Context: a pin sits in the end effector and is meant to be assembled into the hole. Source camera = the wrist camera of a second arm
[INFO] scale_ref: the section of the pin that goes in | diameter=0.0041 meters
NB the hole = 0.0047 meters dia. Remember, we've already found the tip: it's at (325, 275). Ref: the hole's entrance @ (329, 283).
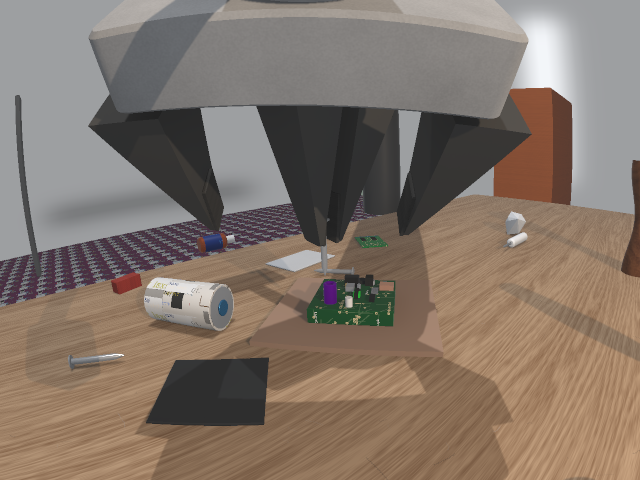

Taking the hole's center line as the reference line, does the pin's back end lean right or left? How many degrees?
0°
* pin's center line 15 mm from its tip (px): (324, 254)
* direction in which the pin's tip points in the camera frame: [0.05, 0.97, 0.24]
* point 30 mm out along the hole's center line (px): (328, 240)
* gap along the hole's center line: 6.5 mm
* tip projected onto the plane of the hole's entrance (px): (325, 284)
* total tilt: 0°
